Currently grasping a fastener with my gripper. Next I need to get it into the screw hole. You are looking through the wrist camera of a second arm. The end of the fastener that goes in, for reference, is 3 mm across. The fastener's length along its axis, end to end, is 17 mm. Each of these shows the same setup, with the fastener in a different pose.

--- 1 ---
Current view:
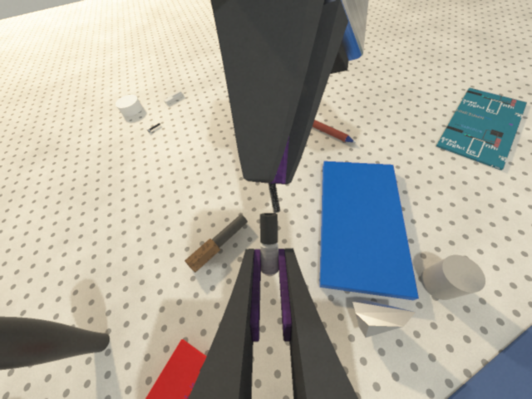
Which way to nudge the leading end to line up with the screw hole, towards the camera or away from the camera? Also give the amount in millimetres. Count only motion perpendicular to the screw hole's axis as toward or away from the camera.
Away, 2 mm
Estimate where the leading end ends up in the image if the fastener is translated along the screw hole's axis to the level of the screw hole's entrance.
(276, 215)
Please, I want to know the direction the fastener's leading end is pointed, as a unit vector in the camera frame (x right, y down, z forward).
[0.18, 0.95, 0.26]

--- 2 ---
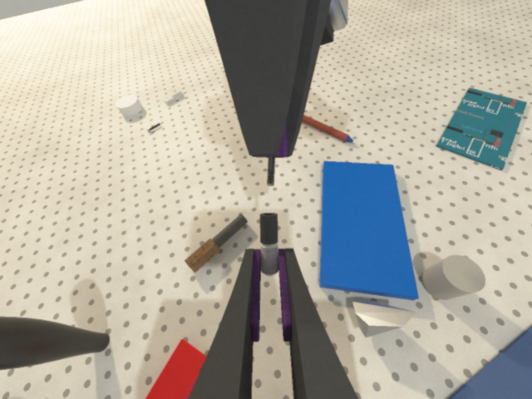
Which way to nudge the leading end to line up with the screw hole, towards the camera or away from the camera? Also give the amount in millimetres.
Away, 1 mm
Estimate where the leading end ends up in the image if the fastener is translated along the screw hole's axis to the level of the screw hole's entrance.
(271, 214)
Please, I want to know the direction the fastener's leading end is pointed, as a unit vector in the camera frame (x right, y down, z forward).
[-0.04, 0.99, -0.13]

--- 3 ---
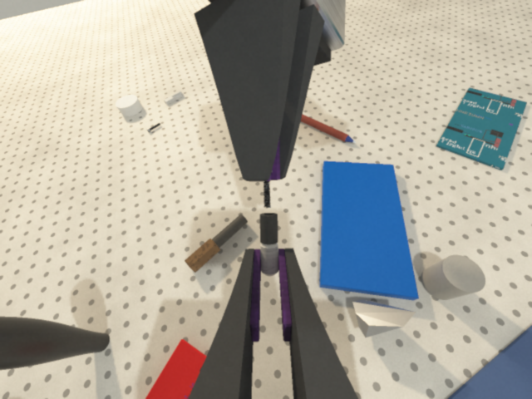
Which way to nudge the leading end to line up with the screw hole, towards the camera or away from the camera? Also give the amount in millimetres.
Towards, 5 mm
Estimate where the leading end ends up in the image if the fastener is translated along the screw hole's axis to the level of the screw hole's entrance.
(267, 211)
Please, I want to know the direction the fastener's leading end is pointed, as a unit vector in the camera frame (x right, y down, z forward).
[0.03, 0.99, 0.12]
